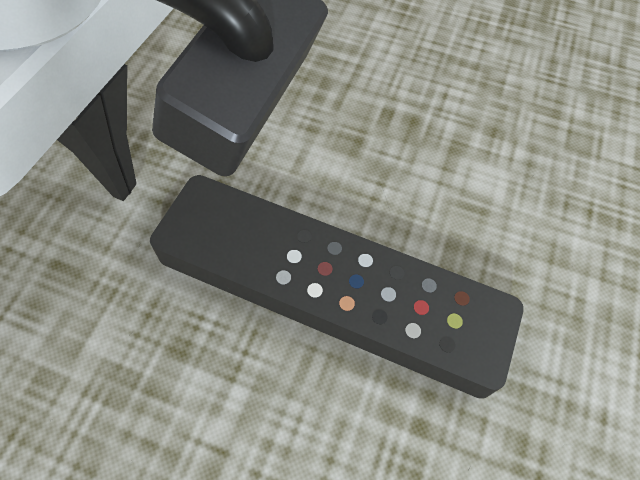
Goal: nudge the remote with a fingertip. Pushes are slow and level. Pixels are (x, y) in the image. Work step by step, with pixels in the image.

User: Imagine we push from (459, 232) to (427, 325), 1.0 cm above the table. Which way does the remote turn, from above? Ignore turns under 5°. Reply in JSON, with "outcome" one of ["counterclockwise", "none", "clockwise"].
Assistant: Center of mass: (331, 280)
Looking along the push, its line passes 5.0 cm left of the center of mass.
Pushing on the left turns it clockwise.
Answer: {"outcome": "clockwise"}
